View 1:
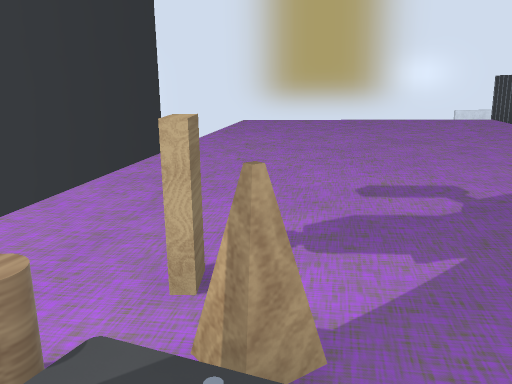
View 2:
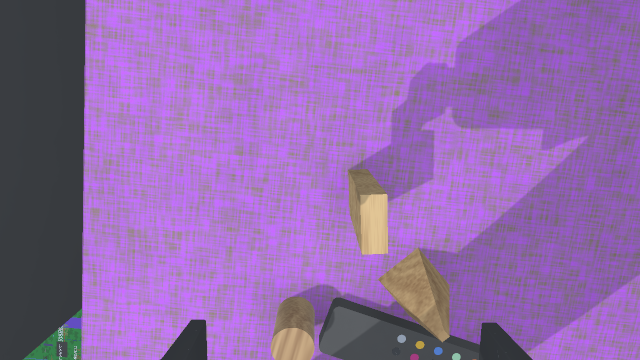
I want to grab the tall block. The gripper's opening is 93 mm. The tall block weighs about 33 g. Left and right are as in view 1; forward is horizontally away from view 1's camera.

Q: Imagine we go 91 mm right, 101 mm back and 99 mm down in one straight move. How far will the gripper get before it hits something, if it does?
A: All the way
